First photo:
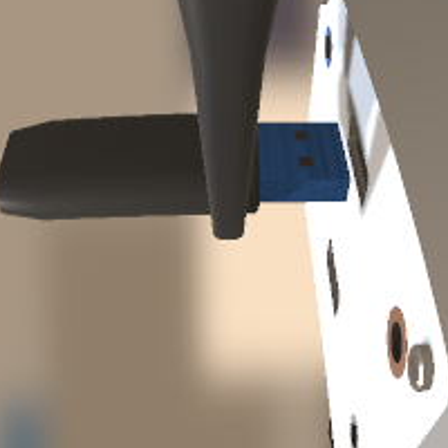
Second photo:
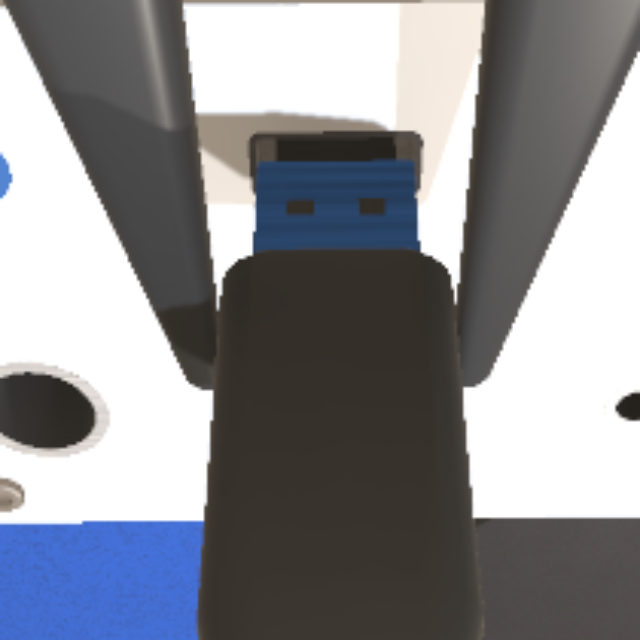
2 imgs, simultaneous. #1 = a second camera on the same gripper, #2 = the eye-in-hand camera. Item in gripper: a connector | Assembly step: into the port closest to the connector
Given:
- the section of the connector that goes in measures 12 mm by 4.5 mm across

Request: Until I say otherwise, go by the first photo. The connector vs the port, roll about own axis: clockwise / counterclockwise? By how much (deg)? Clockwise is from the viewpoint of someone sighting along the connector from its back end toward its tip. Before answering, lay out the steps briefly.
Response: Across its tip, its midline runs from (340, 172) to (344, 148)
Matched to the port, that would run from (340, 172) to (344, 148)
So it's rolled about 0°
So: 0°

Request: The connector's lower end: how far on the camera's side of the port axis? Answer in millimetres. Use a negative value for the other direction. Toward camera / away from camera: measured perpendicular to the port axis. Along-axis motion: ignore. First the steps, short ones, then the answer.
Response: The first photo: tip at (342, 160), port at (357, 160)
The second photo: tip at (335, 184), port at (335, 165)
Let g be the gap along the axis, d the offset away from the first photo's camera, and s the offset downward in the first photo
s ≈ 0.1 mm
In the first photo it looks 2.1 mm out along the axis: 0.98 g + 0.22 d = 2.1
In the second photo it looks 0.0 mm across the axis (right is positive): -0.73 d + 0.68 s = 0.0
Solving: g = 2.1 mm, d = 0.1 mm
So: -0.1

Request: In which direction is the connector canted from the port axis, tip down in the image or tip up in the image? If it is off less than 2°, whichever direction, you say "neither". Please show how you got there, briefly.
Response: Tip at (342, 160)
30 mm back along its center line: (125, 164)
If it were straight, that would be at (125, 164)
The difference has a component of 0.0 px down in the image
At about 7.2 px/mm, that's 0.0 / 7.2 = 0.0 mm
Its back end leans asin(0.0 / 30) = 0° that way
So: neither

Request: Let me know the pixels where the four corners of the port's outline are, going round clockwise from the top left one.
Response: (352, 118), (368, 178), (362, 204), (348, 143)

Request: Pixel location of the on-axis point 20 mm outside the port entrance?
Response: (213, 161)

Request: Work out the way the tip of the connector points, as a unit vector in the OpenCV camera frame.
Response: [1.00, -0.02, 0.00]

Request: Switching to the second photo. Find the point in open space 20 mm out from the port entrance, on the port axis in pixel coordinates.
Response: (337, 344)

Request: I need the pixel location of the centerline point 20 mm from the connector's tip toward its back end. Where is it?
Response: (337, 368)

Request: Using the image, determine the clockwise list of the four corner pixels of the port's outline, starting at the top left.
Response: (254, 138), (416, 136), (413, 191), (258, 192)

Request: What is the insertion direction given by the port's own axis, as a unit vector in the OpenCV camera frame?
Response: [0.00, -0.82, 0.57]

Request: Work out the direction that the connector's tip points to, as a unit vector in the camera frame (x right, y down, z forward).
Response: [0.00, -0.82, 0.57]

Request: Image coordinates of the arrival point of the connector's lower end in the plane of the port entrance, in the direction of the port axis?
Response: (335, 166)

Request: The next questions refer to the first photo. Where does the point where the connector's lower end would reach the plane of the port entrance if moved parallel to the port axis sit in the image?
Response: (357, 160)
